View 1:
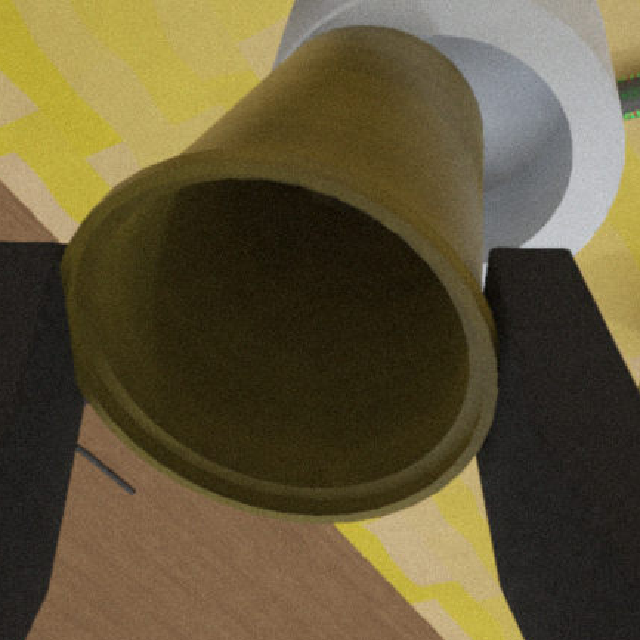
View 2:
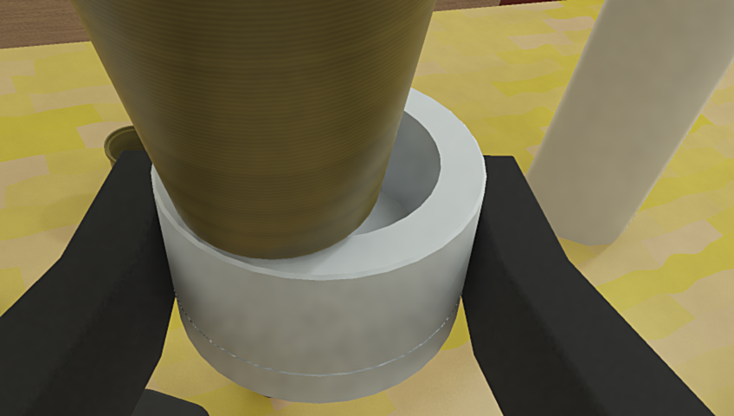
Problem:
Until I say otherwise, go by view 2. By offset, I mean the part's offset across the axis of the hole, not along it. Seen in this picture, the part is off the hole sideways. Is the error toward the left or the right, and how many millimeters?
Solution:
Toward the left, 5.3 mm

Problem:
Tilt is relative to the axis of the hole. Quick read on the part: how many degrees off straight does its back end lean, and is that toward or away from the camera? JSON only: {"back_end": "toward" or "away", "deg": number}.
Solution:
{"back_end": "toward", "deg": 8}

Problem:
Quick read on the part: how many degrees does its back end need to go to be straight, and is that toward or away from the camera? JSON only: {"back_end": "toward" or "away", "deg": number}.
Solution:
{"back_end": "away", "deg": 8}

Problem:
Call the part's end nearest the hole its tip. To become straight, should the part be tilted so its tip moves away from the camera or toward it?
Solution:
It should be tilted so its tip moves toward the camera.

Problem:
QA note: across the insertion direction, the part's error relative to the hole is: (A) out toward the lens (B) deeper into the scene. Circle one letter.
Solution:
A

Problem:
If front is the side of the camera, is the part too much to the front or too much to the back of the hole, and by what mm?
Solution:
Too much to the front, 6.8 mm.

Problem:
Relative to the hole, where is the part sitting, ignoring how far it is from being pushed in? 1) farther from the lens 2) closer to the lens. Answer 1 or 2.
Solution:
2
